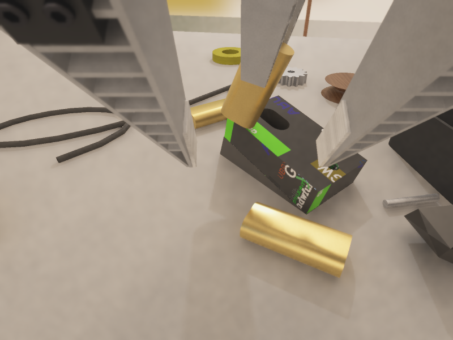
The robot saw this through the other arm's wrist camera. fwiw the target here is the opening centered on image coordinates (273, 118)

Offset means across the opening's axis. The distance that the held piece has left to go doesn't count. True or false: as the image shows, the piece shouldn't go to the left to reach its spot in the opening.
True
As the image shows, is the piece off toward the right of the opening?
No
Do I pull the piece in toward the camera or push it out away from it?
Push it out away from the camera, 16 mm.
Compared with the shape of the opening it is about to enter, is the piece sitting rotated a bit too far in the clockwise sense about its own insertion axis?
No
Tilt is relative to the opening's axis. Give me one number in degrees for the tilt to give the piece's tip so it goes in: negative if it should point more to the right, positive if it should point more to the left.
-11.8°
